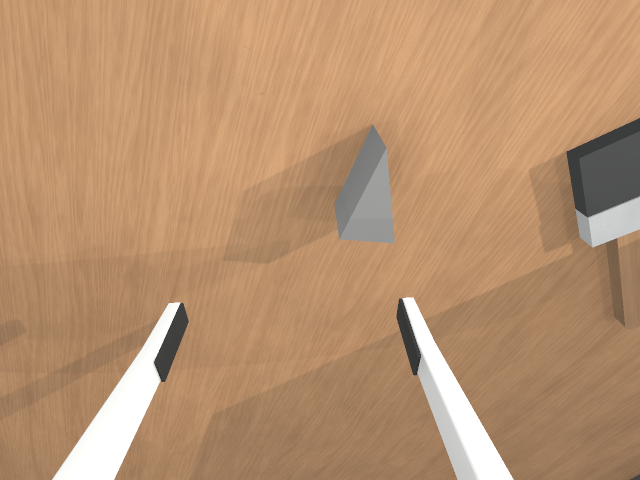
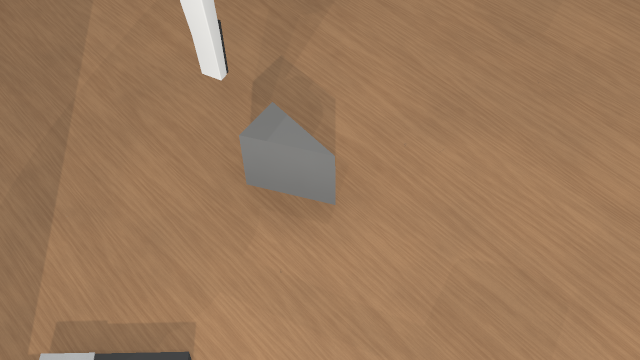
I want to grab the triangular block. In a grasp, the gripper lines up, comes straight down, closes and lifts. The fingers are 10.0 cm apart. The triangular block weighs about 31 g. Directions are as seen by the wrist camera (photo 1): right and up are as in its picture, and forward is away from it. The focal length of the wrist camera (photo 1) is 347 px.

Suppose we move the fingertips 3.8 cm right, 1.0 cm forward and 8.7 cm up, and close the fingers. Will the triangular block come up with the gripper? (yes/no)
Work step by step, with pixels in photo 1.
Open fingertips: (269, 134) and (467, 132)
Their height above the table: 2.7 cm
Way in: clear.
The fingers overlap it by 1.5 cm from their tips.
Width at the pads: 0.1 cm
Once gripped, the pads press on it about 15° from head-on.
Weight: about 31 g
Center of mass: (367, 195), 3.3 cm horizontally from the middle of where it's gripped
The pads can hold that.
Answer: yes
